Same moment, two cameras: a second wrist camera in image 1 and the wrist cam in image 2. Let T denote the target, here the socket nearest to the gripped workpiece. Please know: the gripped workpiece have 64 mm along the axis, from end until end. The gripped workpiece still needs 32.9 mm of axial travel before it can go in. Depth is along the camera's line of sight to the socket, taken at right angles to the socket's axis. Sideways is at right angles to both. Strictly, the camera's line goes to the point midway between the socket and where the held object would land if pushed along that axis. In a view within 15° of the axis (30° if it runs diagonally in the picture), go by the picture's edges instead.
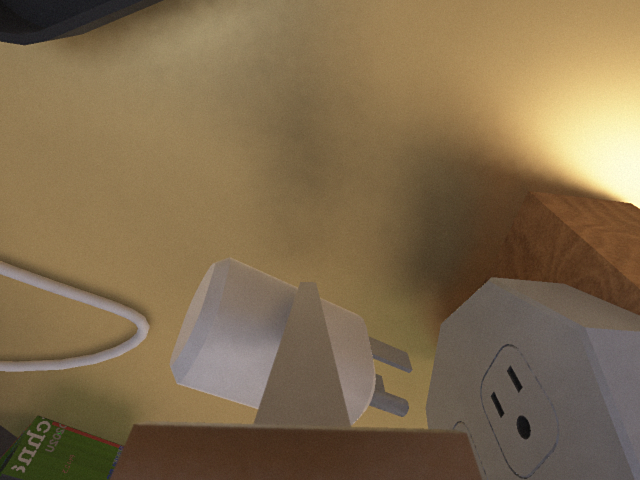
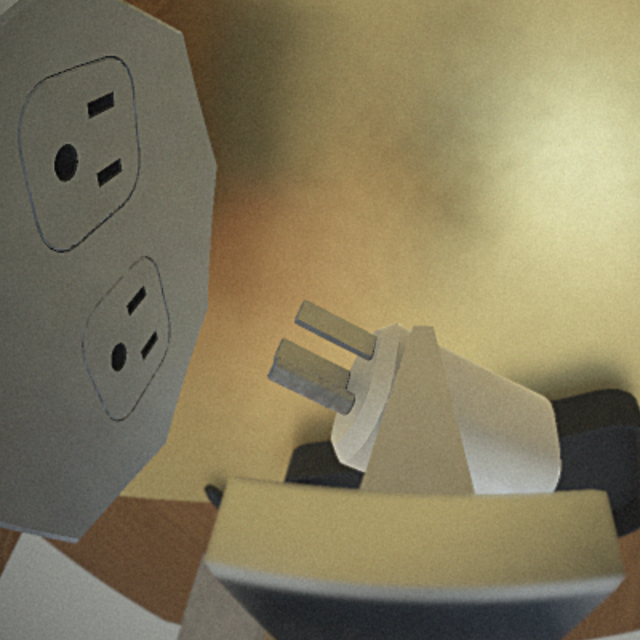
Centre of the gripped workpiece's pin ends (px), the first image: (399, 389)
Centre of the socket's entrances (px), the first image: (513, 407)
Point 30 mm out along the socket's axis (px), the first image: (414, 402)
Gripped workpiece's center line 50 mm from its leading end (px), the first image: (245, 330)
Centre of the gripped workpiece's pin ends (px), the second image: (280, 346)
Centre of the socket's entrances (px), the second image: (132, 338)
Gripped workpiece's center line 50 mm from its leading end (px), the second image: (486, 441)
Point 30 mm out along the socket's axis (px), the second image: (260, 365)
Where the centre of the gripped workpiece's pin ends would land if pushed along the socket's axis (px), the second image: (141, 319)
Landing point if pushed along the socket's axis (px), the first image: (504, 395)

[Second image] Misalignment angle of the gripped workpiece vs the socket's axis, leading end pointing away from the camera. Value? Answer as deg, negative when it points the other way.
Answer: -18

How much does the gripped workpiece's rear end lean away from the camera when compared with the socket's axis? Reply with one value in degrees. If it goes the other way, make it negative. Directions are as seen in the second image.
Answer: +18

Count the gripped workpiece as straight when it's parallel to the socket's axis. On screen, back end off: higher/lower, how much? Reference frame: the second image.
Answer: Lower, 17°

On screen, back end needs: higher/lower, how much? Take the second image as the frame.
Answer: Higher, 17°

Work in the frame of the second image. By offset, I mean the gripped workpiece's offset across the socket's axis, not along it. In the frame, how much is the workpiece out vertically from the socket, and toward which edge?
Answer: 4.4 mm, toward the top edge

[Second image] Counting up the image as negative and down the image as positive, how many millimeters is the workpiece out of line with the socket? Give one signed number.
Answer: -4.4 mm

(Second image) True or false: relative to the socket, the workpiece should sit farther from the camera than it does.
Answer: False

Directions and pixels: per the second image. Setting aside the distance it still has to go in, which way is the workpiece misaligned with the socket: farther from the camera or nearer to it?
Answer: Farther

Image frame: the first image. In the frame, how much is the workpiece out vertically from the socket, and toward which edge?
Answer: 3.2 mm, toward the top edge

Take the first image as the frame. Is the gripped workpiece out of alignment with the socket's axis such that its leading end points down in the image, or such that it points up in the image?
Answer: Down

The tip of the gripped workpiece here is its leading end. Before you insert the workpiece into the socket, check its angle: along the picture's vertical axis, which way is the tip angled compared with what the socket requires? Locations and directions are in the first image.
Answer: Down
